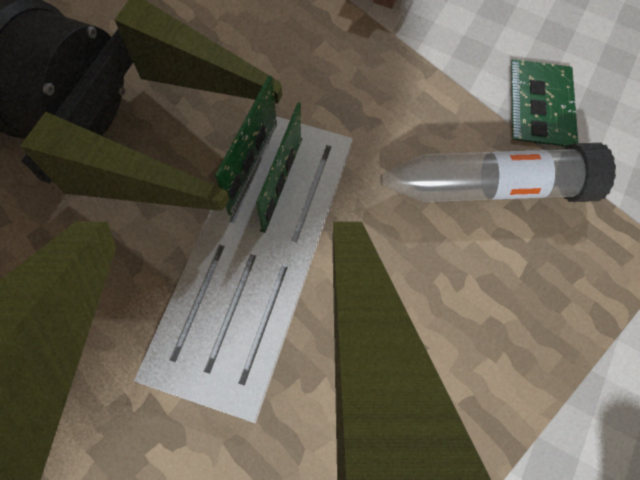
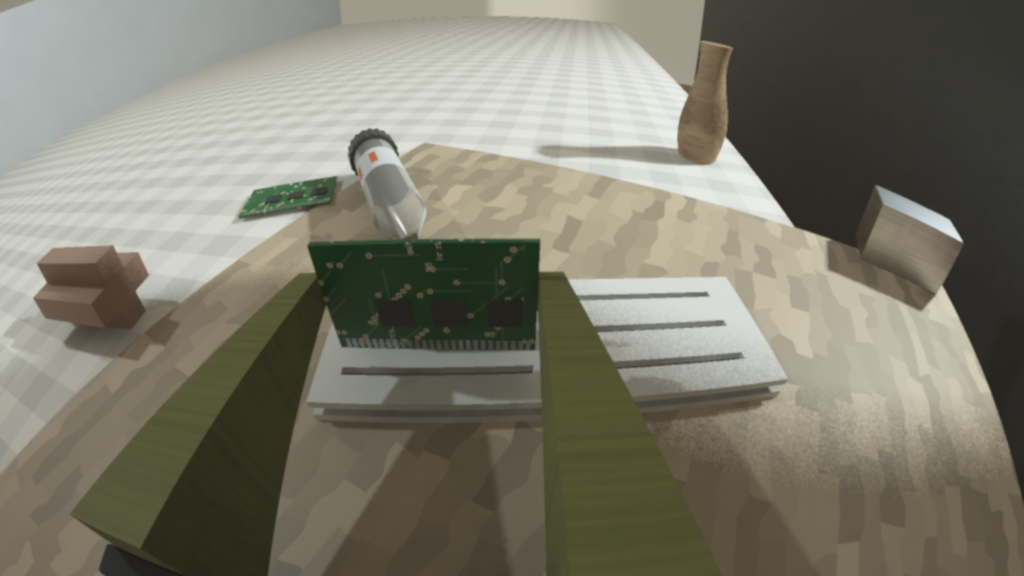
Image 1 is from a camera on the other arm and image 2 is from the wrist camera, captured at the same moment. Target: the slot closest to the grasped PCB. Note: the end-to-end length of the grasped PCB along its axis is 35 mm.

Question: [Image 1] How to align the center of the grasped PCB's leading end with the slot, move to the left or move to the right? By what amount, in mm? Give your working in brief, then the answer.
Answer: Bottom at (253, 168), slot at (252, 173)
Gap along the axis ≈ 7.7 mm
Pushed straight in, it lands at (255, 176)
Its miss has a component of 2.4 px to the right
Scale that way ≈ 2.03 px/mm
Offset = 2.4 / 2.03 = 1.2 mm
Answer: 1.2 mm left
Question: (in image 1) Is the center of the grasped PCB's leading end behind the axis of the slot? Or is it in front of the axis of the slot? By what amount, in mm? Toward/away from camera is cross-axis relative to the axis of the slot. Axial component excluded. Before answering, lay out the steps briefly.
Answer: Image 1: bottom at (253, 168), slot at (252, 173)
Image 2: bottom at (435, 348), slot at (435, 371)
Let g be the gap along the axis, d the offset away from image 1's camera, and s the offset to the right in image 1
s ≈ 1.2 mm
In image 1 it looks 2.6 mm out along the axis: 0.51 g + 0.86 d = 2.6
In image 2 it looks 6.3 mm out along the axis: 0.66 g - 0.24 d + 0.71 s = 6.3
Solving: g = 7.7 mm, d = -1.5 mm
Answer: 1.5 mm in front
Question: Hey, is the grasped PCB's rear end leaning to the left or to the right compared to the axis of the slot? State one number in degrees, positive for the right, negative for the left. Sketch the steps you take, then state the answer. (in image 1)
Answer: Bottom at (253, 168)
30 mm back along its center line: (246, 130)
If it were straight, that would be at (247, 131)
The difference has a component of 0.9 px to the left
At about 2.35 px/mm, that's 0.9 / 2.35 = 0.4 mm
Its rear end leans asin(0.4 / 30) = 1° that way, so its bottom points to the right
Answer: -1
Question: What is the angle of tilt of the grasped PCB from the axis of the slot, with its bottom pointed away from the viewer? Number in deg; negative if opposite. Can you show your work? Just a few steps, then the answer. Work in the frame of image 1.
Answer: Bottom at (253, 168)
30 mm back along its center line: (246, 130)
If it were straight, that would be at (247, 131)
The difference has a component of 1.6 px away from the viewer
At about 1.97 px/mm, that's 1.6 / 1.97 = 0.8 mm
Its rear end leans asin(0.8 / 30) = 2° that way, so its bottom points toward the viewer
Answer: -2
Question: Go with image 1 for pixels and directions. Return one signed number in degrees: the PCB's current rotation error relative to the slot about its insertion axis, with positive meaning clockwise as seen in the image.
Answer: 3
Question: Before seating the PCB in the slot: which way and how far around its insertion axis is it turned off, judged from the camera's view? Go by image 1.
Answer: clockwise 3°
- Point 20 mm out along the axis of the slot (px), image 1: (248, 151)
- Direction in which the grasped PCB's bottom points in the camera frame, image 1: [-0.01, 0.41, 0.91]
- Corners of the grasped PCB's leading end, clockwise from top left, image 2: (345, 343), (532, 346), (532, 350), (344, 347)
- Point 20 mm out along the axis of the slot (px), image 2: (427, 319)
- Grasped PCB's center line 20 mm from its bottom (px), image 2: (425, 292)
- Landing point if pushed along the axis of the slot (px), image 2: (438, 366)
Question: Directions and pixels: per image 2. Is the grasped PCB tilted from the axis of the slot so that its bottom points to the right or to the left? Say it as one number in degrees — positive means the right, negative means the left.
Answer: 1
